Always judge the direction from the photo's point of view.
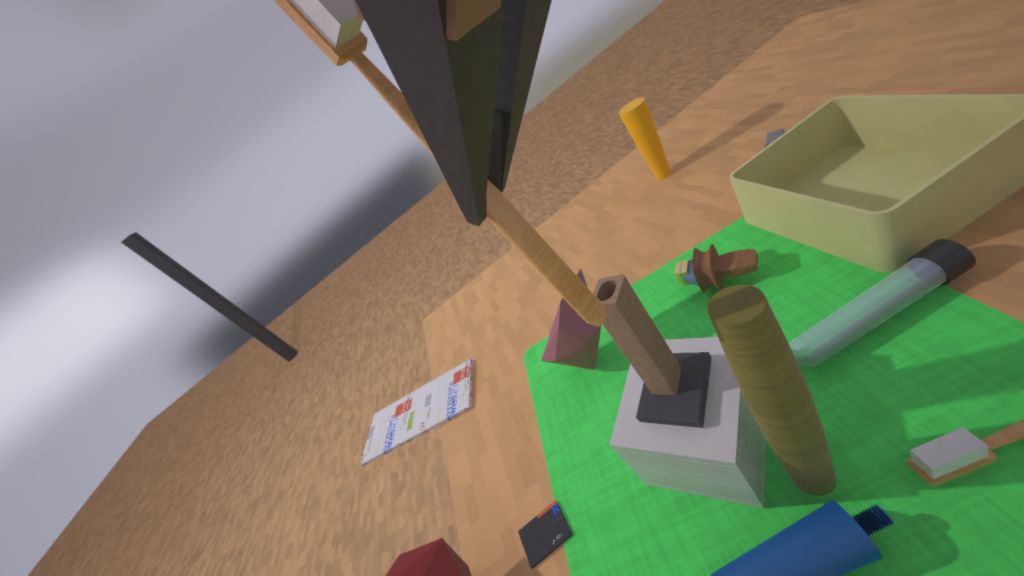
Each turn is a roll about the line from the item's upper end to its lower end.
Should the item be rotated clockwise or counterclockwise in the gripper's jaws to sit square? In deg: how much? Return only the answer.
Counterclockwise, 12°
